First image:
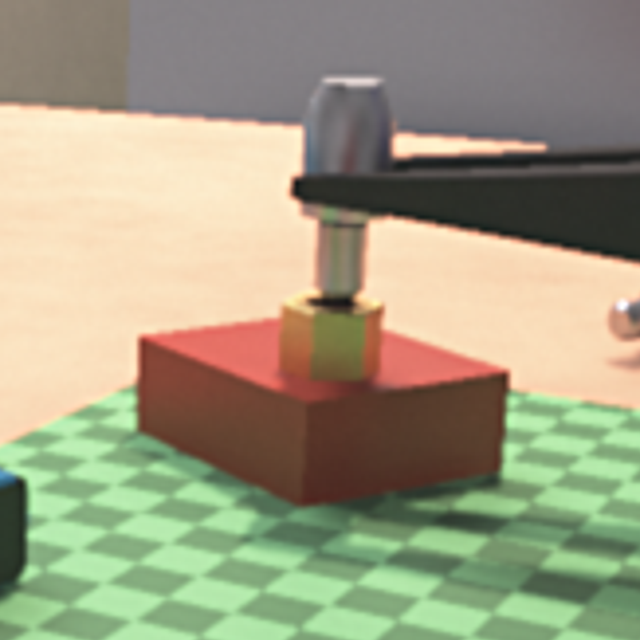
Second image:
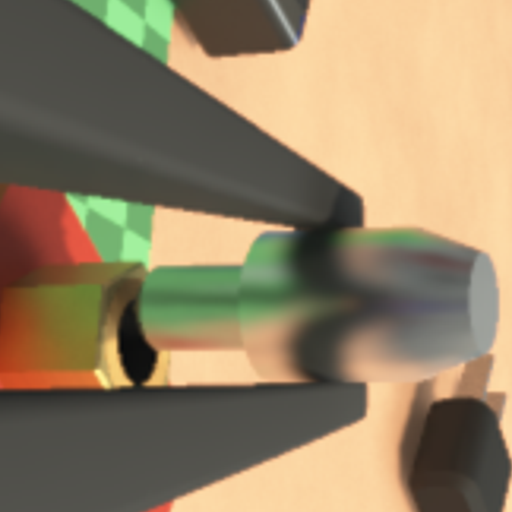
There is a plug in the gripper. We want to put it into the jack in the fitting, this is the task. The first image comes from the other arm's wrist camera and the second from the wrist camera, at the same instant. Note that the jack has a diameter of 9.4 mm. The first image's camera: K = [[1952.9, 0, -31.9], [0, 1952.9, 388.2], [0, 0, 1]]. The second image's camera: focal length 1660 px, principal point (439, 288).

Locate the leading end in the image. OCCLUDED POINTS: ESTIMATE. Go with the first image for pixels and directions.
(338, 295)

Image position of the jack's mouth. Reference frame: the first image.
(333, 302)

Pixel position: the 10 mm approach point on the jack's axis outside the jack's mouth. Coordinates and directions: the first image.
(336, 246)

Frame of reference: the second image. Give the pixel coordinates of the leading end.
(149, 308)

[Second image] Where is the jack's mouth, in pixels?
(138, 342)

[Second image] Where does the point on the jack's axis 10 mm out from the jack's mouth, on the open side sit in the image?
(223, 340)

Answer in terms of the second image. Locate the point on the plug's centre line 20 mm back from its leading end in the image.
(325, 305)

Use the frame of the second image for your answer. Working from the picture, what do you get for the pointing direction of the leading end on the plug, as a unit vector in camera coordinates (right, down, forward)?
[-0.95, 0.02, 0.32]

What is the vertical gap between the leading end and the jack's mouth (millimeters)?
2.2

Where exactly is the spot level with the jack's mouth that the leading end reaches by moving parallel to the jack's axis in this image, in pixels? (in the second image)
(131, 308)

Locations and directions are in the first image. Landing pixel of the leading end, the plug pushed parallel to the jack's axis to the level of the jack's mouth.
(337, 307)

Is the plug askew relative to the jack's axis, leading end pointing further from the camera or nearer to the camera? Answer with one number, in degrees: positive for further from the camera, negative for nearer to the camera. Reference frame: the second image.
0

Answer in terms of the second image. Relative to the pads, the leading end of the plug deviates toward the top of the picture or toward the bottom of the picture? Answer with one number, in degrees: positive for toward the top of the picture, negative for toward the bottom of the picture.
1

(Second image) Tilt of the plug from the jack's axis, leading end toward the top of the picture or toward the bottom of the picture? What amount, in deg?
1 degree up

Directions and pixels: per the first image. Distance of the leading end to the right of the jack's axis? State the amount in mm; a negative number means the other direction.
0.9
